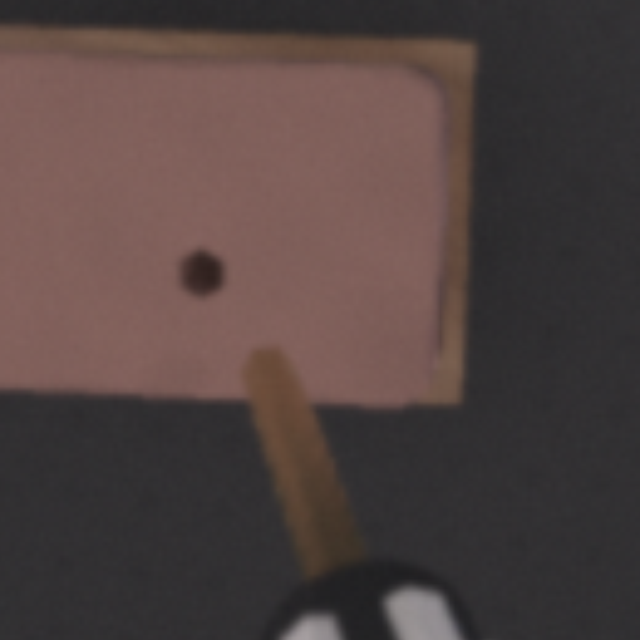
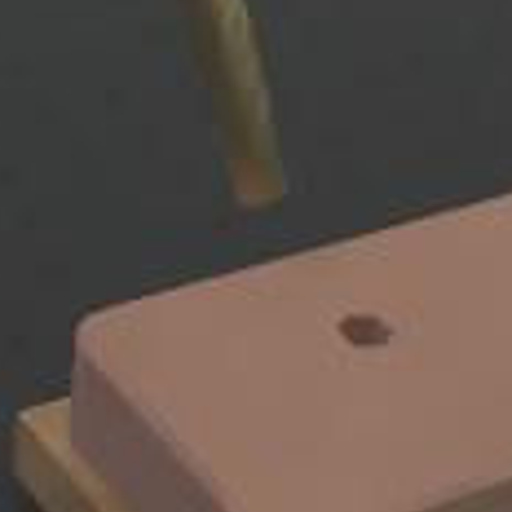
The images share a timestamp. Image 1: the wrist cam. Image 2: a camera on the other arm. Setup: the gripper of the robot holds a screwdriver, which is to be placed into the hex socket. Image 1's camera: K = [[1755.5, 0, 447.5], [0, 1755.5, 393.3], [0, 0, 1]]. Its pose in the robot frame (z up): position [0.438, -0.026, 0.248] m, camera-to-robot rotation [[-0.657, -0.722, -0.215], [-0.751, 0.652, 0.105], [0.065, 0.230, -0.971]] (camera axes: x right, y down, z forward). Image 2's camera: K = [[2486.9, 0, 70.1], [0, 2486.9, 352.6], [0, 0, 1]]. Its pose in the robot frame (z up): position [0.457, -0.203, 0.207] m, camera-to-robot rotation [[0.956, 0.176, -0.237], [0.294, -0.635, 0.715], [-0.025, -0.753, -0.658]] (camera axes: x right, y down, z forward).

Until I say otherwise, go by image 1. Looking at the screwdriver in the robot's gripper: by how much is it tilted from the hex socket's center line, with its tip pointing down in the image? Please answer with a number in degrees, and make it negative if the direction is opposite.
-10.7
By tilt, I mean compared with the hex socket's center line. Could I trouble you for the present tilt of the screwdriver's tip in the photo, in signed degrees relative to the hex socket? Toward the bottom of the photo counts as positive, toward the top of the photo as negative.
-10.7°
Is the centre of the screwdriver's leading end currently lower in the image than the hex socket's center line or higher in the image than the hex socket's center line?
lower
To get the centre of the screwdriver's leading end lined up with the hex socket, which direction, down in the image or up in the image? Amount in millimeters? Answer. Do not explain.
up, 8.6 mm
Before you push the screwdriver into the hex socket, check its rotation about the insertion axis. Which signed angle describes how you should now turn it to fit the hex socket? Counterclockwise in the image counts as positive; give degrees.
+23.6°
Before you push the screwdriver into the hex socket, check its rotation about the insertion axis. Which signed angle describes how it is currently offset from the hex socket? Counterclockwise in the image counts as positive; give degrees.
-23.6°
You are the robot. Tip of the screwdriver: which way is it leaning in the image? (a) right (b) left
b
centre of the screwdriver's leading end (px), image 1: (267, 367)
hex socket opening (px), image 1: (201, 273)
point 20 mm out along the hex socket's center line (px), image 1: (169, 300)
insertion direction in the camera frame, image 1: [0.06, -0.23, 0.97]
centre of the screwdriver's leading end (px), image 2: (262, 192)
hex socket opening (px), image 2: (365, 330)
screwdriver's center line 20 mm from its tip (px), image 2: (222, 39)
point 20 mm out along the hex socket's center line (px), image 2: (392, 185)
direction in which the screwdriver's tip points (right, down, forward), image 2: [0.26, 0.77, 0.58]
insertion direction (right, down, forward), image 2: [-0.08, 0.79, 0.61]
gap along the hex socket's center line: 17.0 mm
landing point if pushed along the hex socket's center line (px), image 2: (243, 315)
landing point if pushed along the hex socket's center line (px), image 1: (287, 340)
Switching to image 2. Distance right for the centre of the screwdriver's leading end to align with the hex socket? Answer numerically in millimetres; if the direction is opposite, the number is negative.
14.0
